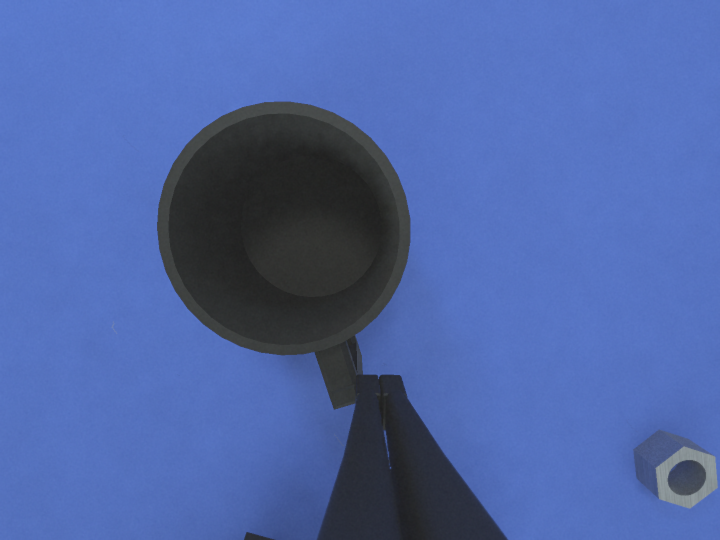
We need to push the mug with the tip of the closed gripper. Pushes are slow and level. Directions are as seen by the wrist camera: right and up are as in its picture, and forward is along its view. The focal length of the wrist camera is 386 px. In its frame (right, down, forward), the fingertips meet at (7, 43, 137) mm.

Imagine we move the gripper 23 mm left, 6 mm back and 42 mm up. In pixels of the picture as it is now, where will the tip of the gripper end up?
(311, 273)

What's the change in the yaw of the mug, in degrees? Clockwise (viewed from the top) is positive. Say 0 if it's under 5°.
0
